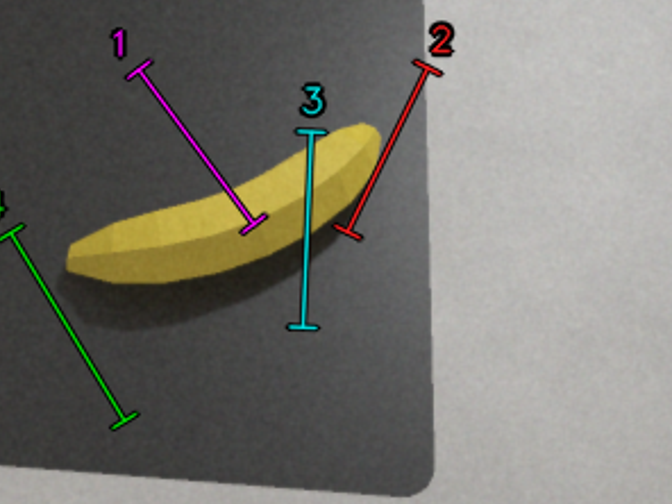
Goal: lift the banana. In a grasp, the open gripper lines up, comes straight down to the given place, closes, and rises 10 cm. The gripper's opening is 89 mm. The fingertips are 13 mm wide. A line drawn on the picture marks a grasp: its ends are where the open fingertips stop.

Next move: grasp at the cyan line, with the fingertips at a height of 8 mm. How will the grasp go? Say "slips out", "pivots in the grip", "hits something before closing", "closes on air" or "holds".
holds
